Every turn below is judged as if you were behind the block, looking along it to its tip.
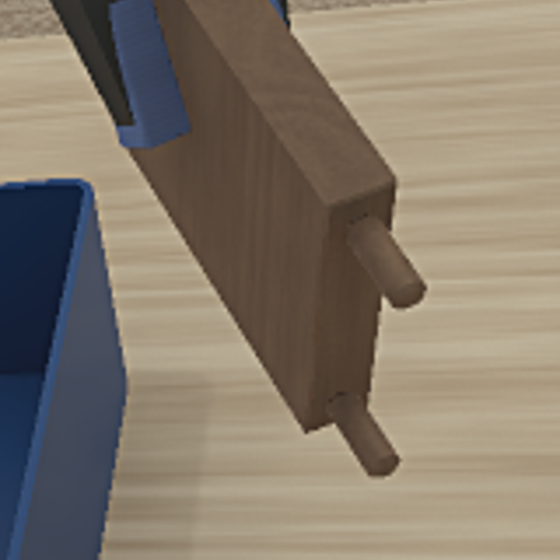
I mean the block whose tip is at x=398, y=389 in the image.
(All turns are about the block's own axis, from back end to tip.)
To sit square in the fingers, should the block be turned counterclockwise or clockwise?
counterclockwise
